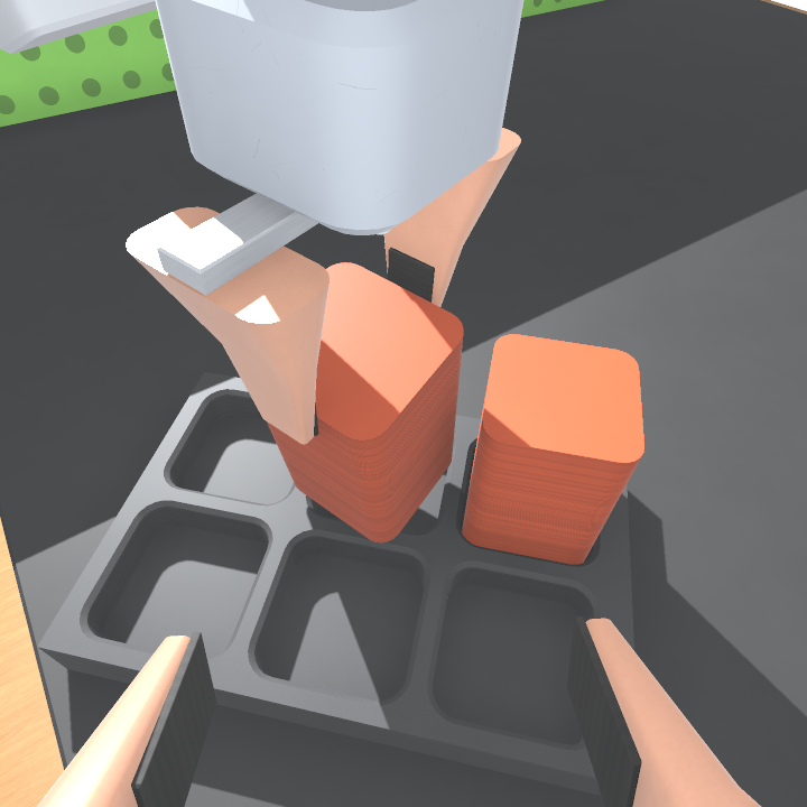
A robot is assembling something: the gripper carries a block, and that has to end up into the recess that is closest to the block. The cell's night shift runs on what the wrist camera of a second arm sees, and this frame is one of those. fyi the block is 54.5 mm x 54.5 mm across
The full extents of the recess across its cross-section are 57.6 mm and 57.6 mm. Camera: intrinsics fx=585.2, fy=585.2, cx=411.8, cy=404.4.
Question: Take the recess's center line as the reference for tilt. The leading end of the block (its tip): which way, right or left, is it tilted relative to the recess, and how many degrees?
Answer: Right, 3°
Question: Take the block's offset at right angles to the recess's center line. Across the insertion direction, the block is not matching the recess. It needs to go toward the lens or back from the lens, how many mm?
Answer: Back from the lens, 6.9 mm.
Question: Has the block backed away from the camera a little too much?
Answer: No
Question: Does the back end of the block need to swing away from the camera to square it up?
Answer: Yes
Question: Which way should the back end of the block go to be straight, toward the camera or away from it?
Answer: Away from the camera, by 9°.
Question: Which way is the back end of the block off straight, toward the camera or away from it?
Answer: Toward the camera, by 9°.
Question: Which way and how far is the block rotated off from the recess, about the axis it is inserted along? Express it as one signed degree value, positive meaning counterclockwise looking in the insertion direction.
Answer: -24°
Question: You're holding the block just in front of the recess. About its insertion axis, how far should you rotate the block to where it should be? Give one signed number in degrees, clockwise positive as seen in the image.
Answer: -24°
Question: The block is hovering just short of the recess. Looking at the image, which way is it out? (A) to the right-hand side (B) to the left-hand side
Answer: B
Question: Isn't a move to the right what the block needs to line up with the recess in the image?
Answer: Yes
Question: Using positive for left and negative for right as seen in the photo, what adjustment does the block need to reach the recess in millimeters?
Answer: -4.7 mm
